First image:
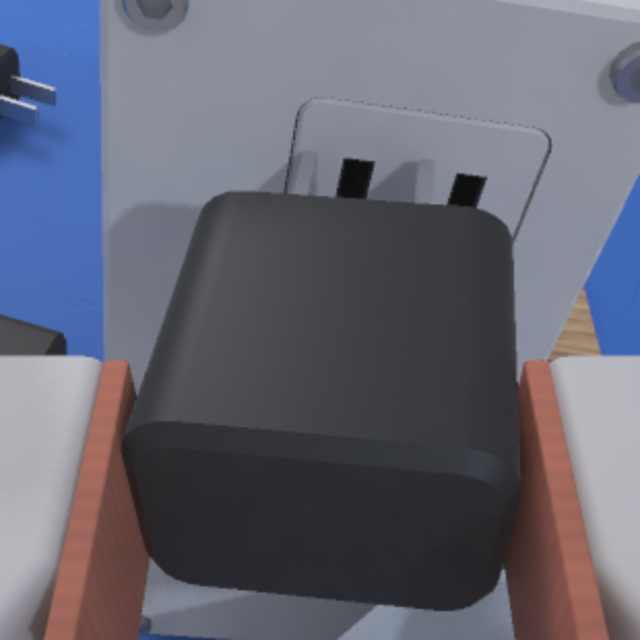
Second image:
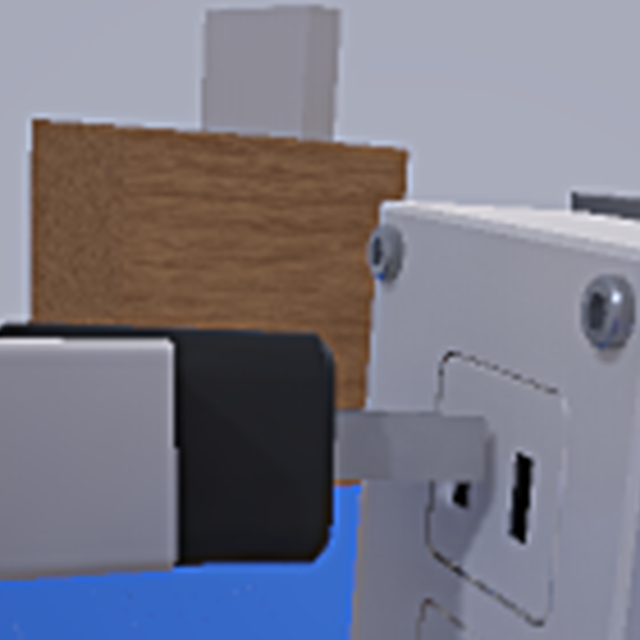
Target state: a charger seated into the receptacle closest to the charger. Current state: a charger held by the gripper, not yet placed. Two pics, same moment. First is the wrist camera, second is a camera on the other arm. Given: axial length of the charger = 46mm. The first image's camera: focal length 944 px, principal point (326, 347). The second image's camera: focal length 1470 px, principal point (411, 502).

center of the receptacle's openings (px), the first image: (407, 197)
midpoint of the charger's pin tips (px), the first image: (367, 177)
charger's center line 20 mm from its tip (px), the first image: (350, 301)
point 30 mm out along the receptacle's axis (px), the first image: (427, 400)
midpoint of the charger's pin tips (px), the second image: (462, 444)
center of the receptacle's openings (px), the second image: (491, 482)
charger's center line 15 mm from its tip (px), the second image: (318, 443)
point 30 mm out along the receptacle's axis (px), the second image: (197, 490)
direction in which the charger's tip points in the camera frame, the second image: [0.95, 0.00, 0.30]
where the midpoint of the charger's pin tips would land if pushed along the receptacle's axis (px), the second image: (470, 444)
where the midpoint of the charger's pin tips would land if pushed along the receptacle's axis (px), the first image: (367, 172)
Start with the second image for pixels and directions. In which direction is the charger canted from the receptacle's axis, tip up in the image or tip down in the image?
down
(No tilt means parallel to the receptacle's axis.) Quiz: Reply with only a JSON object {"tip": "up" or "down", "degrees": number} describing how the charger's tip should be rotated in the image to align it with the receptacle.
{"tip": "up", "degrees": 1.5}
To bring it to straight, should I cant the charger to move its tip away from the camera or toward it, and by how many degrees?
Tip away from the camera, 6.5°
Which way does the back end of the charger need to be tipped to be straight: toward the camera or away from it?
The back end needs to be tipped toward the camera.
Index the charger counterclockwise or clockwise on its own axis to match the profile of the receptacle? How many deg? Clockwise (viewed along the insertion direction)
9.3 deg clockwise
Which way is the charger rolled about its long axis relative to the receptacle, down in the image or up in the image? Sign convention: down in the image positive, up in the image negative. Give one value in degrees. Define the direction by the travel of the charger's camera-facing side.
-9.3
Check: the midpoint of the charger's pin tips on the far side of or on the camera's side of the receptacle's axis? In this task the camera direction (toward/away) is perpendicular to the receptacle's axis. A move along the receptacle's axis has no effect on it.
far side
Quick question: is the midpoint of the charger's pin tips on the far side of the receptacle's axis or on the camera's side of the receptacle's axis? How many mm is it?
4 mm to the far side
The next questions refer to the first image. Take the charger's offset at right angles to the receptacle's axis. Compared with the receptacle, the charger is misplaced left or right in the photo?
Left
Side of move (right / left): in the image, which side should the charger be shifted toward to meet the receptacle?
Right
